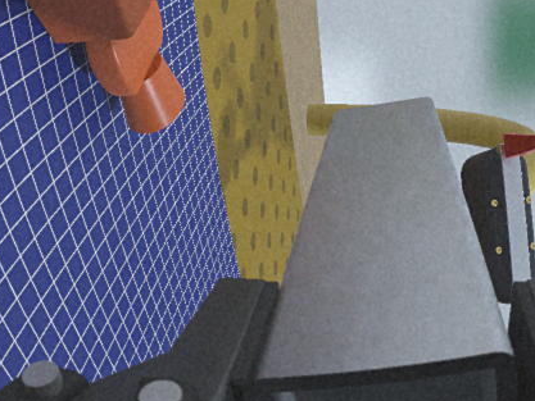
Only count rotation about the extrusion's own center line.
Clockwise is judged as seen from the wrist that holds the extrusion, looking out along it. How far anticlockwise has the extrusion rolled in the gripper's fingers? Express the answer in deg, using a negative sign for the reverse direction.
9

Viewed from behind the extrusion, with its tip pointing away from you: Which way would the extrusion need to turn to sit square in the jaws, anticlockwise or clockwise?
clockwise
